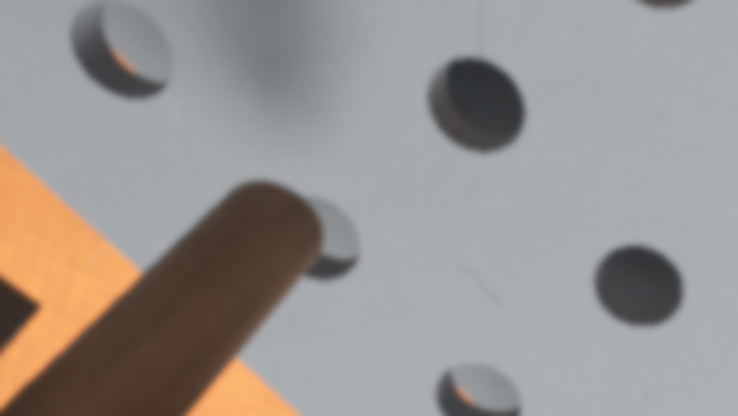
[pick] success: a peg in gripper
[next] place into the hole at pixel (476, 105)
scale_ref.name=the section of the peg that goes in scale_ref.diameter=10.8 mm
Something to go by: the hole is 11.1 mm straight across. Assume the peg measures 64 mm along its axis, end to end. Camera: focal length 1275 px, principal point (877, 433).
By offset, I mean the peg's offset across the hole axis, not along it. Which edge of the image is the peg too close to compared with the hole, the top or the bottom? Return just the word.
bottom
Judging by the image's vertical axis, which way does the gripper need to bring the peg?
Up
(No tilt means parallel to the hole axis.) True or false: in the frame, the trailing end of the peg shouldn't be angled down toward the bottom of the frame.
True
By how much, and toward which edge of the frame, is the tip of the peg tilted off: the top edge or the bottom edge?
2° toward the top edge
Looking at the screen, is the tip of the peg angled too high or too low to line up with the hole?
Too high
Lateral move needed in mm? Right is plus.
19 mm
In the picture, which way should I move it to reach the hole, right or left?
right
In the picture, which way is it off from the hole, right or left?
left
